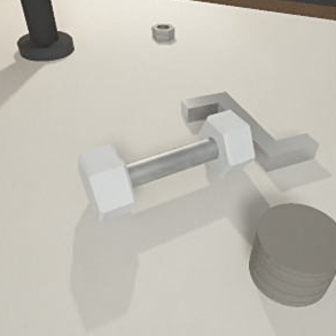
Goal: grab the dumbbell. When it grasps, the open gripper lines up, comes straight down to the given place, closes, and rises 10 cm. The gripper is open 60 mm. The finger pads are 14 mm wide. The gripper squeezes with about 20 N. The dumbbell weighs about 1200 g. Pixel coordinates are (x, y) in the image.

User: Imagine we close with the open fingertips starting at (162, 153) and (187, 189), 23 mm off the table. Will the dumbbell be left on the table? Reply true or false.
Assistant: false
